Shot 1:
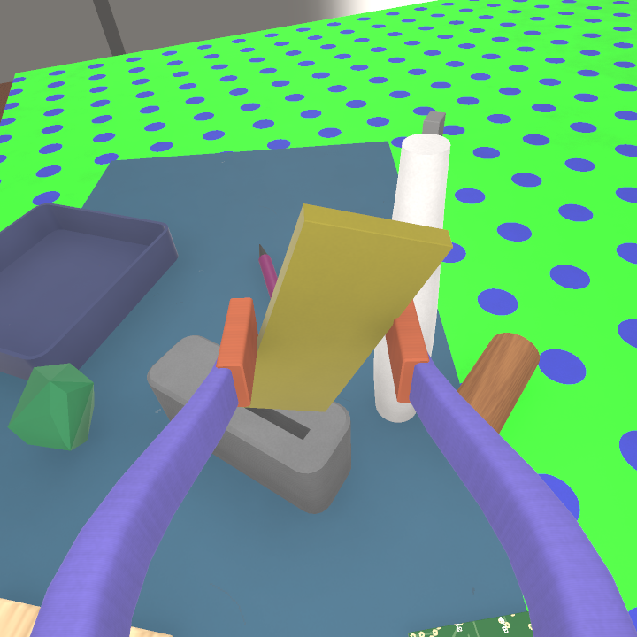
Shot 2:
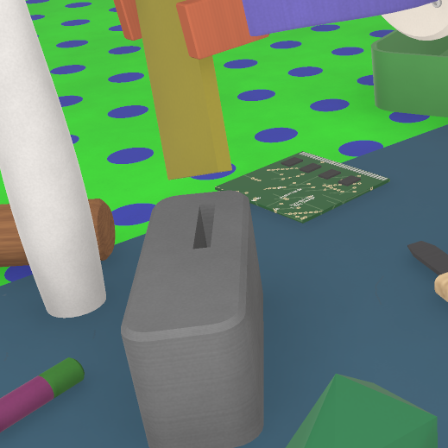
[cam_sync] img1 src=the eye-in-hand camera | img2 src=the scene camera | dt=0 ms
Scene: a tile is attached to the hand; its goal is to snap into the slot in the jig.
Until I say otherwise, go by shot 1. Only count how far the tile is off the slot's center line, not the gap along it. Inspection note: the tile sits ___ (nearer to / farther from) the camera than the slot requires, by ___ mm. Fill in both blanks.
Nearer to, 5.5 mm
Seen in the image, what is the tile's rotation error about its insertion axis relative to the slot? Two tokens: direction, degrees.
anticlockwise 36.6
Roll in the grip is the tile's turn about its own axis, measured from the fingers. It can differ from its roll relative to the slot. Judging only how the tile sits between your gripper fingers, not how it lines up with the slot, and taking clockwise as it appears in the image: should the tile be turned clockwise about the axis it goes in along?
Yes
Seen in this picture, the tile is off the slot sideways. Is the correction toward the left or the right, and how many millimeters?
Toward the left, 5.1 mm
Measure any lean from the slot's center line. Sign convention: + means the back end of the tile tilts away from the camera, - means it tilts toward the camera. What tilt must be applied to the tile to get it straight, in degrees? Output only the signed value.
+14.5
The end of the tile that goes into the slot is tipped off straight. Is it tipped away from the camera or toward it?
away
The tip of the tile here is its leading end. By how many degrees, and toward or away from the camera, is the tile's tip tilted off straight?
14.5 degrees, away from the camera.
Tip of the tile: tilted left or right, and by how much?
Left by 16.7°
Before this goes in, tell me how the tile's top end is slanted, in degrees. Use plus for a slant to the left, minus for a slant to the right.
-16.7°
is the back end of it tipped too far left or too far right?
right
